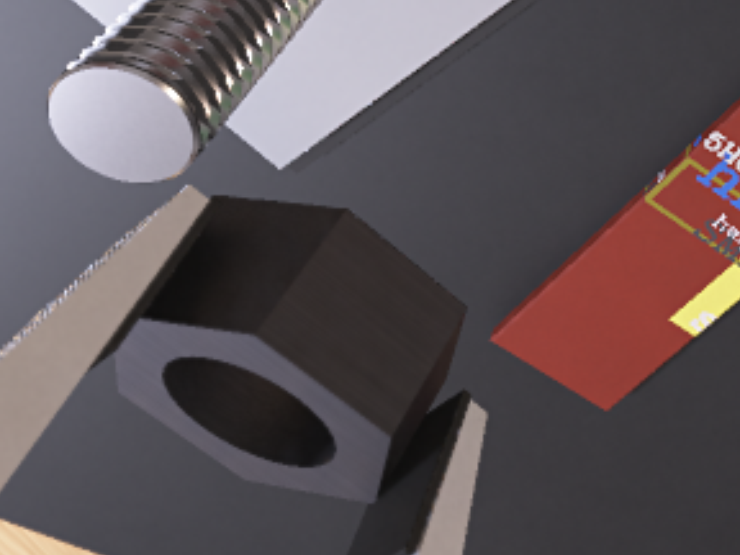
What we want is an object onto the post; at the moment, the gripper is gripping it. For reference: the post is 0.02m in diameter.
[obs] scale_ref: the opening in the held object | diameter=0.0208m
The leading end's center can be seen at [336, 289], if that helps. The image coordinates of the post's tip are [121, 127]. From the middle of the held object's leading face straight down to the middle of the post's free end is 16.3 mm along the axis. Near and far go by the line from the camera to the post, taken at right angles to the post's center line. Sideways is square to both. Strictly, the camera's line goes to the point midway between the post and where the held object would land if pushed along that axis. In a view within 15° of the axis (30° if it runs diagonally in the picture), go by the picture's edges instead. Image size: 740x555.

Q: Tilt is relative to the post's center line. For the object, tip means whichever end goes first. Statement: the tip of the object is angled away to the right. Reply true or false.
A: true
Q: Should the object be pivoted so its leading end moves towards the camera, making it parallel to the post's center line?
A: No
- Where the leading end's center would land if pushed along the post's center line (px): [384, 201]
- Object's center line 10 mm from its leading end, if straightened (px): [302, 351]
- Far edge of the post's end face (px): [93, 170]
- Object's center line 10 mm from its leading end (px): [287, 359]
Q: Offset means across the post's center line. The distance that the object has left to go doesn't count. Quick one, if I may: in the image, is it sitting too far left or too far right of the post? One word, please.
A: right
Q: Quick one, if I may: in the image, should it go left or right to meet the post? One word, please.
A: left
